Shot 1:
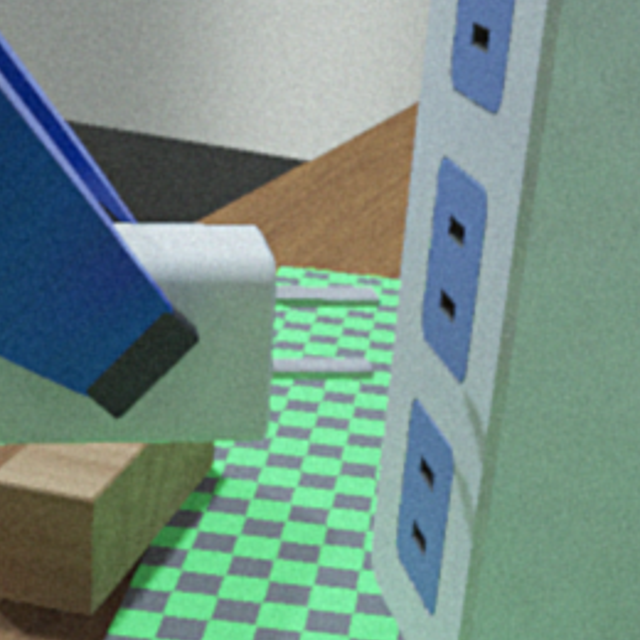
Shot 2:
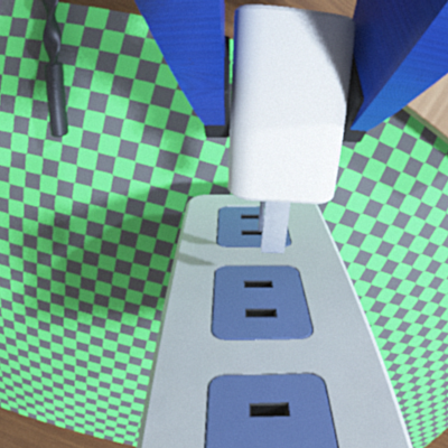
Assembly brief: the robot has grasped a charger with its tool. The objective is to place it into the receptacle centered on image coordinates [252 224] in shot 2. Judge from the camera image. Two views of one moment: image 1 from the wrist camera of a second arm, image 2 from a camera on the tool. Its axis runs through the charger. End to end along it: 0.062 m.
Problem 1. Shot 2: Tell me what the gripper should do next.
Tilt the charger's back end 2° left, pivoting on its tip. Shift the charger 6 mm left and 30 mm away from the camera. Then slide it straight in.
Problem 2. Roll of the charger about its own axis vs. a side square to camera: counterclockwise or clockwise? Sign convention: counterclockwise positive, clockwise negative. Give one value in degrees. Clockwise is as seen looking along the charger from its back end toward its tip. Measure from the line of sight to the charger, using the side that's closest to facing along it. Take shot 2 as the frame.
+8
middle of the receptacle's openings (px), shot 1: (422, 506)
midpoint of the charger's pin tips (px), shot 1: (374, 333)
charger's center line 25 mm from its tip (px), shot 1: (225, 333)
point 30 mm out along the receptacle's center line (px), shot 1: (254, 510)
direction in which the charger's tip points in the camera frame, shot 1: [0.98, -0.02, 0.21]
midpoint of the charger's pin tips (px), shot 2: (270, 241)
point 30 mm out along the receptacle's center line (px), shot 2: (254, 147)
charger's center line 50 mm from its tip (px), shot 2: (286, 62)
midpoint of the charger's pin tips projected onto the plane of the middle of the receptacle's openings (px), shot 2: (268, 272)
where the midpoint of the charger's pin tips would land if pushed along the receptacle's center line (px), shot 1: (437, 333)
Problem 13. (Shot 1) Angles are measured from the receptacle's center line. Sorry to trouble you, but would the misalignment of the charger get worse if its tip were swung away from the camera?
No
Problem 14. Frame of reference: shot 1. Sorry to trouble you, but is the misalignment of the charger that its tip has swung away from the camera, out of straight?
No
